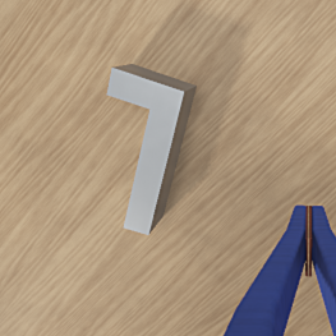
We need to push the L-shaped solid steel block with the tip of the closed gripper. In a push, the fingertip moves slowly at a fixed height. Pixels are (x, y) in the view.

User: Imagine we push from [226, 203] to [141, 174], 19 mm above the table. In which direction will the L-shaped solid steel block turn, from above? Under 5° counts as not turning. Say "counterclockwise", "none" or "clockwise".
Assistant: clockwise
